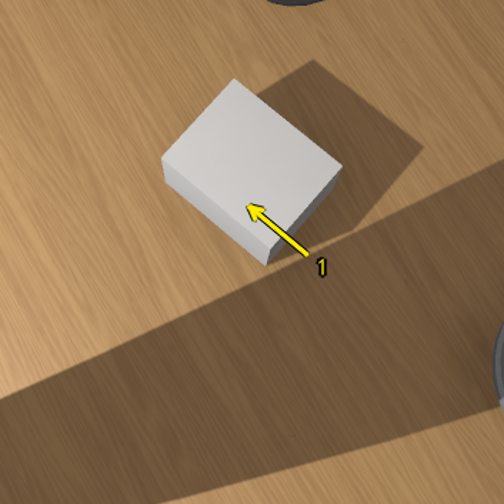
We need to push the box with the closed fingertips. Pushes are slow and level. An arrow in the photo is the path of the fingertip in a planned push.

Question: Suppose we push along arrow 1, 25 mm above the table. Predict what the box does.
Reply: It slides, and turns clockwise by about 10° (seen from above).
